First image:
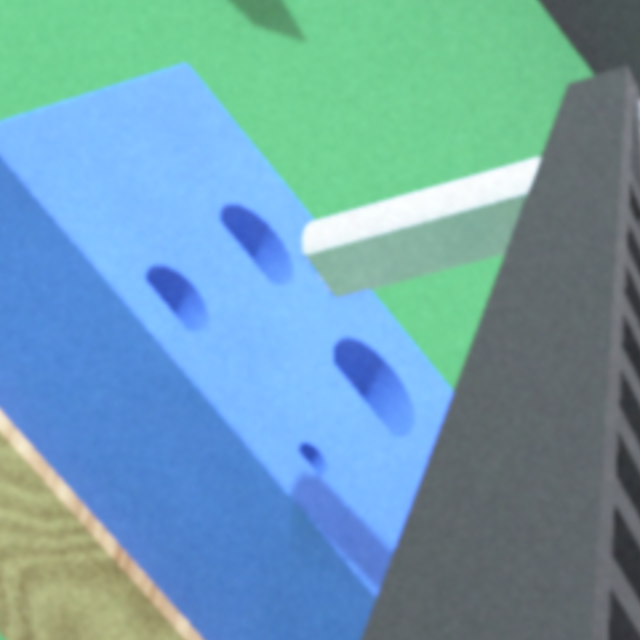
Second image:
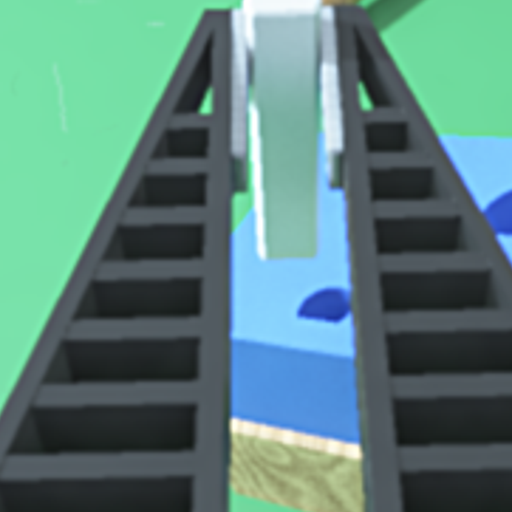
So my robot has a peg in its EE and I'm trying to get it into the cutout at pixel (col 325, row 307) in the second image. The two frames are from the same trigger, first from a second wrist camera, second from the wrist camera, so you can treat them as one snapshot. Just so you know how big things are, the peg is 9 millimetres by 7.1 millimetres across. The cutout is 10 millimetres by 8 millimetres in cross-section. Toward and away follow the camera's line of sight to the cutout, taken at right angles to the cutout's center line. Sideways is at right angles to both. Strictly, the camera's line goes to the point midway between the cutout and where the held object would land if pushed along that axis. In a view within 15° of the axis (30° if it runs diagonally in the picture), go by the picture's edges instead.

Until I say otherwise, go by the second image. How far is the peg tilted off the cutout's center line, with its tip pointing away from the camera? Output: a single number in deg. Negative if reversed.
15

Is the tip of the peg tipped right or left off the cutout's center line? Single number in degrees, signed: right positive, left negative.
-14

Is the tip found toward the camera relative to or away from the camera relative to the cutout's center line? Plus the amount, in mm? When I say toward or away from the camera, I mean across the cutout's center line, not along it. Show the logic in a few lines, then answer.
The second image: tip at (289, 249), cutout at (325, 307)
The first image: tip at (319, 262), cutout at (177, 298)
Let g be the gap along the axis, d the offset away from the second image's camera, and s the offset to the right in the second image
s ≈ -1.5 mm
In the second image it looks 9.8 mm out along the axis: 0.77 g + 0.64 d = 9.8
In the first image it looks 6.7 mm across the axis (down is positive): -0.66 d + 0.75 s = 6.7
Solving: g = 22.6 mm, d = -11.9 mm
Final answer: toward, 11.9 mm

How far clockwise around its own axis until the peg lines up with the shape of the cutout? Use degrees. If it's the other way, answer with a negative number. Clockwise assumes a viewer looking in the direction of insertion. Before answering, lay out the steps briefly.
Across its tip, its midline runs from (262, 250) to (317, 248)
Matched to the cutout, that would run from (265, 240) to (314, 258)
So it's rolled about 29° counterclockwise
Final answer: 29
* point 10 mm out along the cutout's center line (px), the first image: (234, 252)
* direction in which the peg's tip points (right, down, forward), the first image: [-0.94, 0.23, 0.24]
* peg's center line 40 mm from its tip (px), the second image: (283, 34)
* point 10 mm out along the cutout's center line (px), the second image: (306, 263)
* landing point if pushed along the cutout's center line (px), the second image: (336, 356)
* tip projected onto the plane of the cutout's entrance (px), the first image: (182, 369)
